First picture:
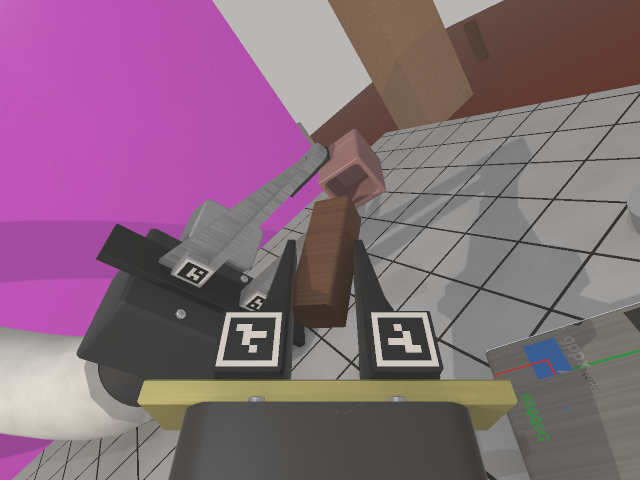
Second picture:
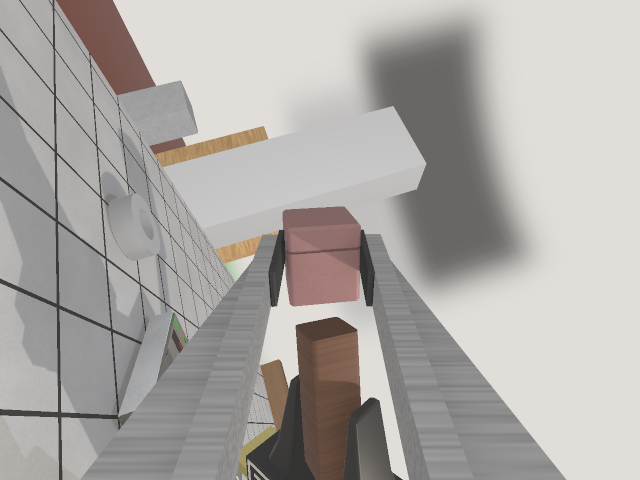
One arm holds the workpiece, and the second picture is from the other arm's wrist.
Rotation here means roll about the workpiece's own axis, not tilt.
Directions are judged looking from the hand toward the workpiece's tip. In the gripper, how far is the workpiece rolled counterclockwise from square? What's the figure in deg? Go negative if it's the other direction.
25
